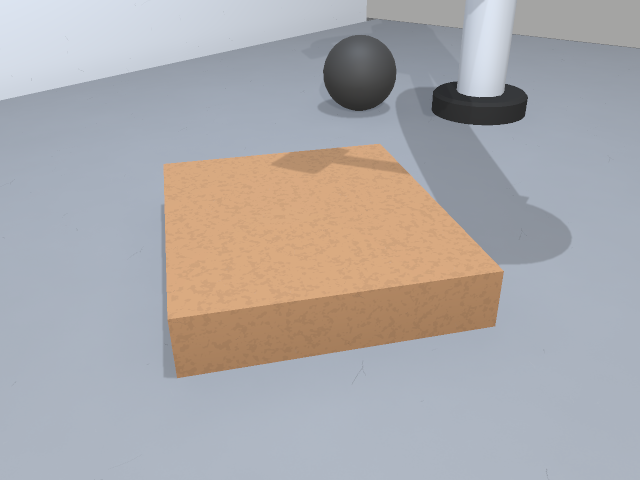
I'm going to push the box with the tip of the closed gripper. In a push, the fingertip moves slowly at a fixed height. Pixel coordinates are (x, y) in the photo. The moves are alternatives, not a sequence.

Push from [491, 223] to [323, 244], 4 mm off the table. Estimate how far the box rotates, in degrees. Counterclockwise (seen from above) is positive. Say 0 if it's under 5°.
0

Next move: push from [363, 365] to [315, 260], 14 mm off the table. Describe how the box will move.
It slides along with almost no turn.

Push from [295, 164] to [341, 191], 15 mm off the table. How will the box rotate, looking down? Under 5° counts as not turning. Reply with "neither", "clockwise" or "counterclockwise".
clockwise

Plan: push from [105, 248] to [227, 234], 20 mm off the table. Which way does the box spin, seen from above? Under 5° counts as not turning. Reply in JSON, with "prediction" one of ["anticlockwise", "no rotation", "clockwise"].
{"prediction": "no rotation"}

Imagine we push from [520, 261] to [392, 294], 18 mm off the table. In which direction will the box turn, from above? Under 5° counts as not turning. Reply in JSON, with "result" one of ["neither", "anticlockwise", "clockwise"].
{"result": "clockwise"}

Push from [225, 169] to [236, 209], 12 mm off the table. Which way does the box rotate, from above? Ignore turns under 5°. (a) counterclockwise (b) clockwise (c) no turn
a

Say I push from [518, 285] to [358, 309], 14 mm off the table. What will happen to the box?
It slides, and turns clockwise by about 25° (seen from above).

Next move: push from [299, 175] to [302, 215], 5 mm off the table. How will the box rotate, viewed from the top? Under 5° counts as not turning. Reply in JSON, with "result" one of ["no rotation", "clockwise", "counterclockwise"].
{"result": "no rotation"}
